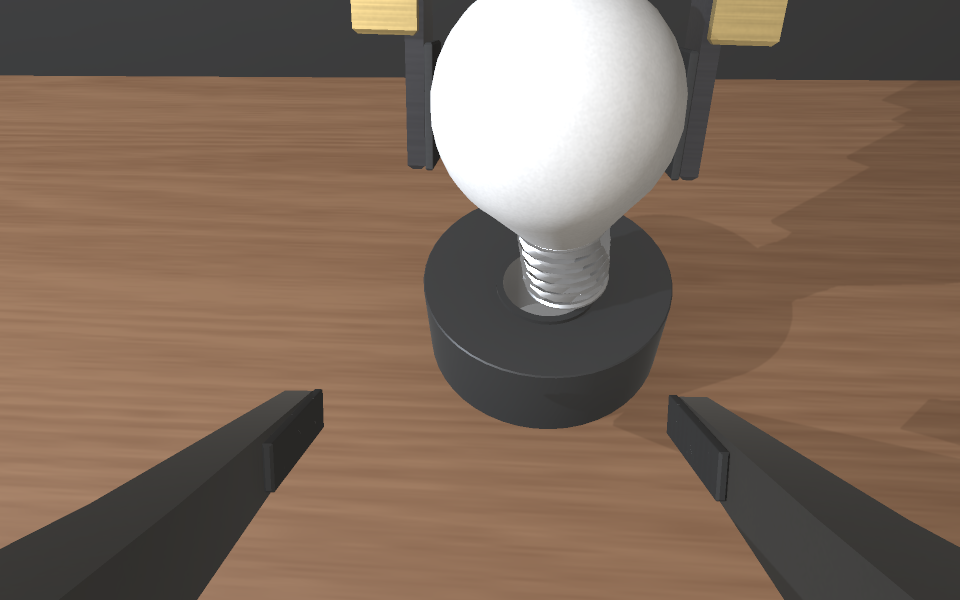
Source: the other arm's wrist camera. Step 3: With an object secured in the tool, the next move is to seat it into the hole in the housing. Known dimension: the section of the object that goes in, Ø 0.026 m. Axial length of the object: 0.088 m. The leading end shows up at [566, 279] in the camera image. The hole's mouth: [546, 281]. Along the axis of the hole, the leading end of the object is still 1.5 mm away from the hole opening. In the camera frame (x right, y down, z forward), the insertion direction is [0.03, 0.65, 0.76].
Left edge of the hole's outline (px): [503, 278]
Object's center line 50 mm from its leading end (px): [557, 142]
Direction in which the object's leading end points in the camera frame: [0.14, 0.64, 0.76]
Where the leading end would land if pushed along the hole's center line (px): [565, 282]

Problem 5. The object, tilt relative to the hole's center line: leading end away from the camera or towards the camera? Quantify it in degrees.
Away, 1.2 deg

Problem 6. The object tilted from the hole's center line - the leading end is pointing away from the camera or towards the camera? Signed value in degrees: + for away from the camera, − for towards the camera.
1.2

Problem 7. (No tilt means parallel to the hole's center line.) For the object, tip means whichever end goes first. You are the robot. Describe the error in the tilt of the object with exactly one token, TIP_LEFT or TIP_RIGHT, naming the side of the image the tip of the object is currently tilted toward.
TIP_RIGHT
